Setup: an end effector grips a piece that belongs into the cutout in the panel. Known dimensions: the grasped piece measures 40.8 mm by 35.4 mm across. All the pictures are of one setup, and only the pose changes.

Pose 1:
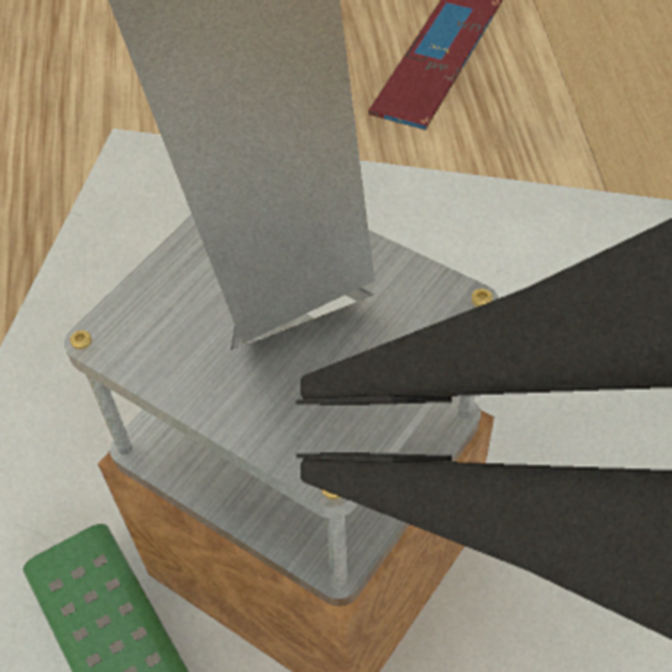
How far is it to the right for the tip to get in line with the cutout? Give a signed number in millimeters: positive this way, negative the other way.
-2.1

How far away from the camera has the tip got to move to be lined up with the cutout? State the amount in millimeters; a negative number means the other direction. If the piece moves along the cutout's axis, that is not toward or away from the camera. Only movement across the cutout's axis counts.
+2.7

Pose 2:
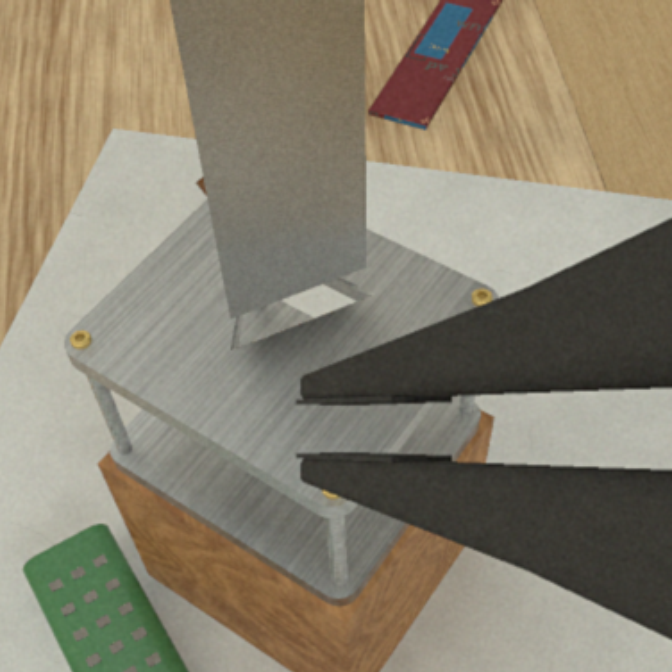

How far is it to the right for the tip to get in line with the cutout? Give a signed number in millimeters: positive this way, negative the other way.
0.0

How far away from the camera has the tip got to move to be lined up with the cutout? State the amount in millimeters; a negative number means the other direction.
0.0

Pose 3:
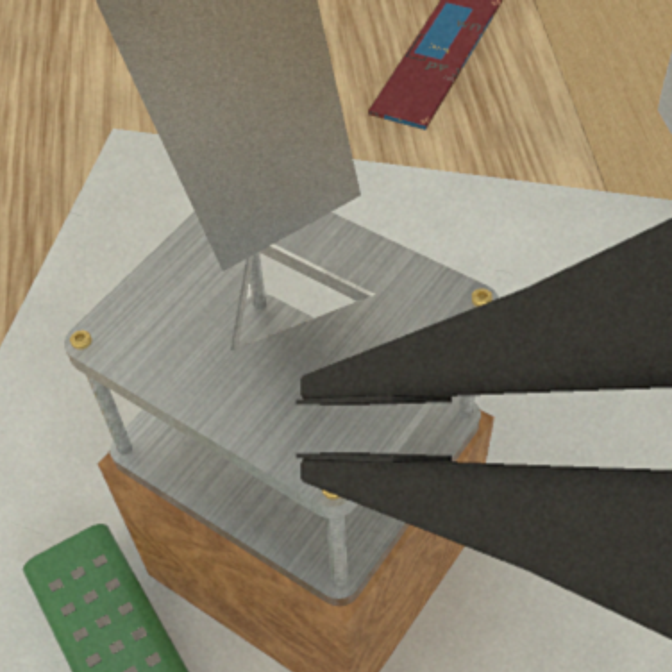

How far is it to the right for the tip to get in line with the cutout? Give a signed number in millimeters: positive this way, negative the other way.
+0.7

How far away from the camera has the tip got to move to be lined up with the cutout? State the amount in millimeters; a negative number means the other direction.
-2.4

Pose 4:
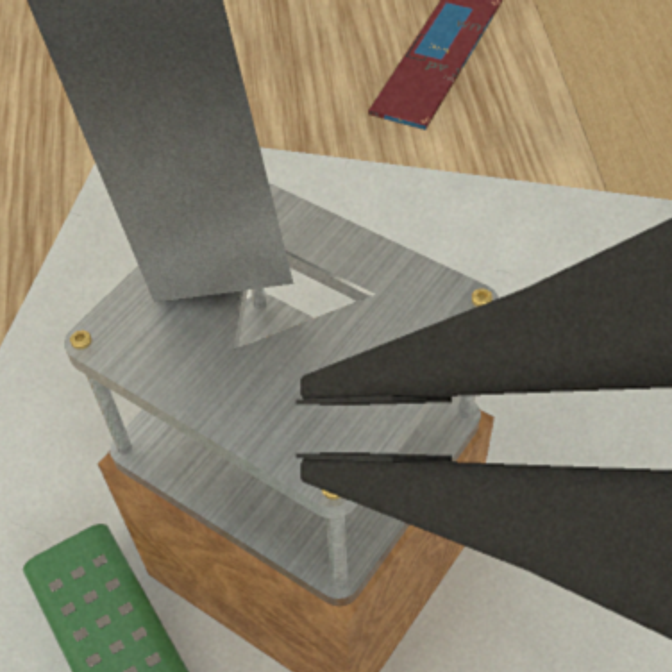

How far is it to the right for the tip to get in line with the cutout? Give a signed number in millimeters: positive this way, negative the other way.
+16.2

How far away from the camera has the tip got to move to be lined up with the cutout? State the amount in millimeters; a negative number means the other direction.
-11.4
